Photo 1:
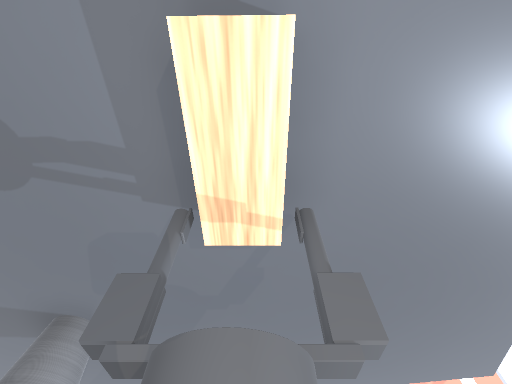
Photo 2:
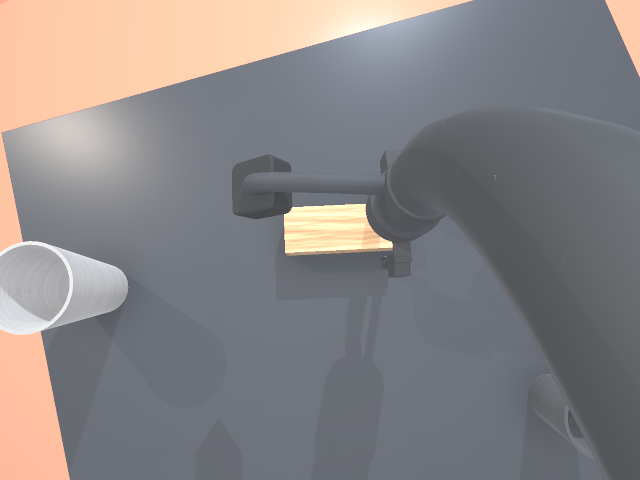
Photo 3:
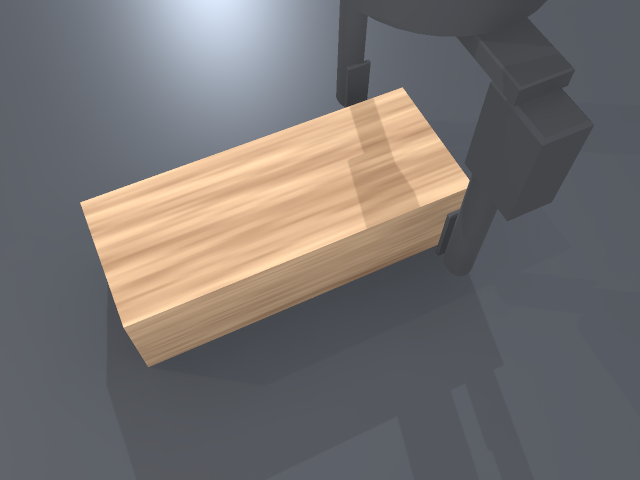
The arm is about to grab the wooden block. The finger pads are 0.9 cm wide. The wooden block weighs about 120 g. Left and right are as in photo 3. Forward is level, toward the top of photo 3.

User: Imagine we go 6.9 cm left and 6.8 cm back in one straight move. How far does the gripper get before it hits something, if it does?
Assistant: About 3.1 cm
